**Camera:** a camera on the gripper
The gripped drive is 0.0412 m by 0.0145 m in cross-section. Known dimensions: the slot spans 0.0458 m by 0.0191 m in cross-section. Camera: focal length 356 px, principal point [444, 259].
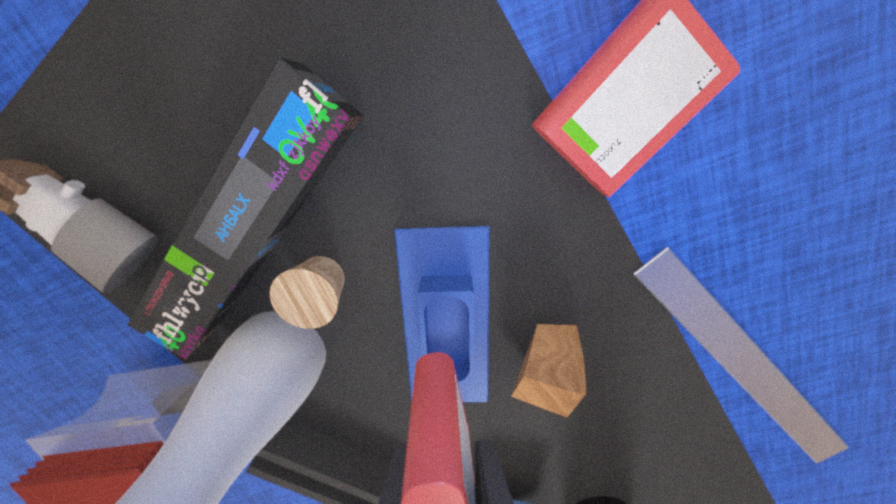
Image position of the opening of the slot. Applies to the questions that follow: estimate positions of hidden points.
[447, 342]
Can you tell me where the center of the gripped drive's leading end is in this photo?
[442, 399]
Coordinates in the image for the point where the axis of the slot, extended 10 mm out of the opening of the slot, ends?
[447, 356]
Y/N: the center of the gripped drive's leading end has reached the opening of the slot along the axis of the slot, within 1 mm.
No
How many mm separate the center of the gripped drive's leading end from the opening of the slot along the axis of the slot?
24.7 mm
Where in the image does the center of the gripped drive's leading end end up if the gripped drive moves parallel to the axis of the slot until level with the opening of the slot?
[444, 358]
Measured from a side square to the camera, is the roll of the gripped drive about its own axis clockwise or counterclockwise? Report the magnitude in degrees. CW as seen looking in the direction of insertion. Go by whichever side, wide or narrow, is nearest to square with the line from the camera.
Counterclockwise, 10.7°
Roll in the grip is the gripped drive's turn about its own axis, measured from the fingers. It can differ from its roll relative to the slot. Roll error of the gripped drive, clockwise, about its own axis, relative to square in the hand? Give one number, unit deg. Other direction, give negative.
-10.6
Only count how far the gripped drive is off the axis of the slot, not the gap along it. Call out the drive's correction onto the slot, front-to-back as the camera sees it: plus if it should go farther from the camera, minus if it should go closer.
-8.7 mm
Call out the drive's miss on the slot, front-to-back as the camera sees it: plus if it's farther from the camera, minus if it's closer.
+8.7 mm
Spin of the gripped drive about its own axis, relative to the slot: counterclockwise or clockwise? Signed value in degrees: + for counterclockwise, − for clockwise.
9.3
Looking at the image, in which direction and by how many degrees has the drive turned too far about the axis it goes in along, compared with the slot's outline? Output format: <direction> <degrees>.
counterclockwise 9.3
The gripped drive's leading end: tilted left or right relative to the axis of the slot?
Left
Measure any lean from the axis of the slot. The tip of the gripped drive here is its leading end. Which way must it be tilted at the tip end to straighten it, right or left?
right
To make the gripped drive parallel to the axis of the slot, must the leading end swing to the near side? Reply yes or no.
Yes
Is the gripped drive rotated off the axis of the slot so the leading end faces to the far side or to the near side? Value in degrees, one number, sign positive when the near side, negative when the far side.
-7.0
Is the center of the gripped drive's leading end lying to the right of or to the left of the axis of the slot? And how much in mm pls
Left, 1.1 mm
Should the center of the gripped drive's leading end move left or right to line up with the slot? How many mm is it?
Right, 1.1 mm
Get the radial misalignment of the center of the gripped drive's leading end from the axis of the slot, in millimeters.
8.8 mm
